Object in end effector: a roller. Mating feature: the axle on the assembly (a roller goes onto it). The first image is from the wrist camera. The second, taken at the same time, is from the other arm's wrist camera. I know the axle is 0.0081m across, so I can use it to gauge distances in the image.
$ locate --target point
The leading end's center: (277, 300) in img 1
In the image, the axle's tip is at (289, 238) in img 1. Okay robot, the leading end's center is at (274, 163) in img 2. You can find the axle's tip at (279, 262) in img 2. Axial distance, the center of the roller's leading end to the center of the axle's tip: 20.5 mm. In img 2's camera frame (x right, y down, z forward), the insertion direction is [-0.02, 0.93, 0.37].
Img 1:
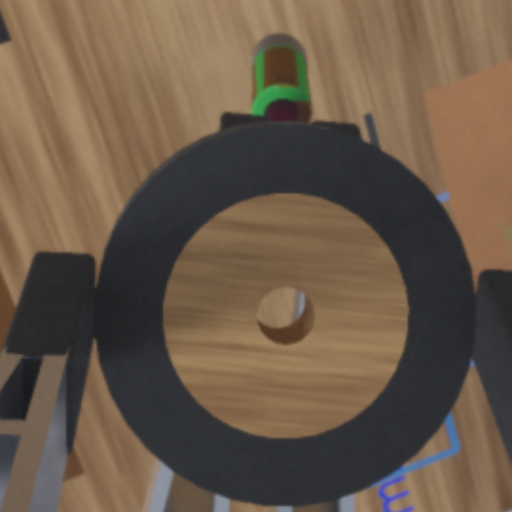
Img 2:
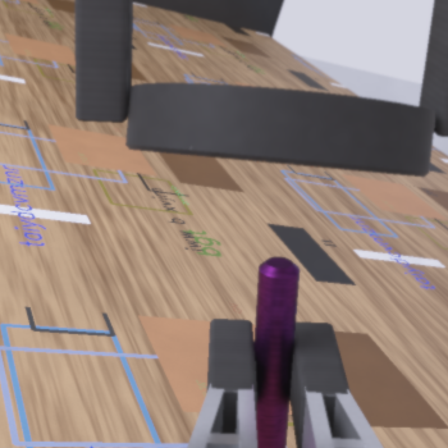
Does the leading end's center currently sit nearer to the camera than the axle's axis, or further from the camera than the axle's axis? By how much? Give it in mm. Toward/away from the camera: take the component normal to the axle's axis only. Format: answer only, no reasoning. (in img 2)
Nearer, 1 mm
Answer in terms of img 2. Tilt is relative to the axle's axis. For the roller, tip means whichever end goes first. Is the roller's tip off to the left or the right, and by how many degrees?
The left, 2°
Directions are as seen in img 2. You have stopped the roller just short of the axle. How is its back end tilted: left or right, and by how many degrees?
Right, 2°
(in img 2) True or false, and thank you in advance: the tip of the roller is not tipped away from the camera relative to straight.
True
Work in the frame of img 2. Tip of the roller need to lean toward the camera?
No
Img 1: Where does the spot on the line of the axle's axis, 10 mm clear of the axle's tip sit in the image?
(290, 266)
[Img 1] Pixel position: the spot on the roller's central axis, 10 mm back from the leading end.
(284, 314)
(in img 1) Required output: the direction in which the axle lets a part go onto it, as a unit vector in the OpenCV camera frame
[0.06, -0.33, 0.94]
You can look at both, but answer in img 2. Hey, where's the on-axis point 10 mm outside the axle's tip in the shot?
(282, 215)
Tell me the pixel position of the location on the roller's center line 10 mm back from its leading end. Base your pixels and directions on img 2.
(279, 109)
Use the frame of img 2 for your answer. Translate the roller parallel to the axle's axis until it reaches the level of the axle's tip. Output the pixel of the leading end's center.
(268, 263)
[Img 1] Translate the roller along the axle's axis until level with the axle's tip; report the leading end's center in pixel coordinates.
(275, 240)
